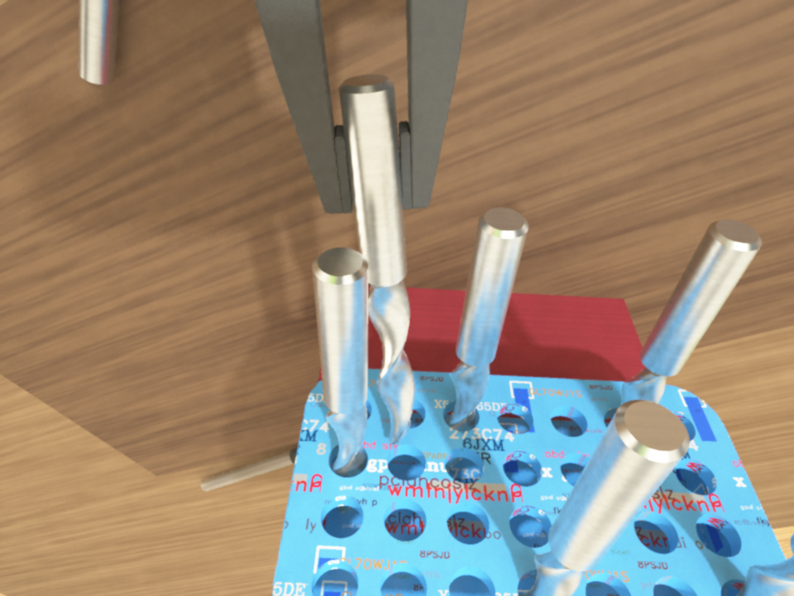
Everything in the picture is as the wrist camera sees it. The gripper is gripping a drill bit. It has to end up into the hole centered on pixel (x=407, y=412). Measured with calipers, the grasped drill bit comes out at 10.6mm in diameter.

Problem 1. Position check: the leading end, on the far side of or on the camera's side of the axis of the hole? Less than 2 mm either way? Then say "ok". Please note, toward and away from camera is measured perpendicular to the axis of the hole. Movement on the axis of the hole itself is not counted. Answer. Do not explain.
Camera's side

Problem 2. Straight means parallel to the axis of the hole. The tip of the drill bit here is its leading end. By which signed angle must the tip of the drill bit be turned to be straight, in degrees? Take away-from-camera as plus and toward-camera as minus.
+8°

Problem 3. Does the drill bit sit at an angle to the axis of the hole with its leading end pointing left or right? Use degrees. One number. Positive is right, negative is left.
7

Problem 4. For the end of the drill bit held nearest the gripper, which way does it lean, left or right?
left
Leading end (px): (399, 431)
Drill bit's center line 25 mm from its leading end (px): (393, 367)
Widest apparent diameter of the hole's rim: 37 px
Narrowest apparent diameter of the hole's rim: 31 px
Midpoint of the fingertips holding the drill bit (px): (377, 204)
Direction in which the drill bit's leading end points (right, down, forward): [0.07, 0.81, 0.58]
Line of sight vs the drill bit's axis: 41°
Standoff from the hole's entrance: 2.5 mm
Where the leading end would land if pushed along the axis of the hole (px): (399, 435)
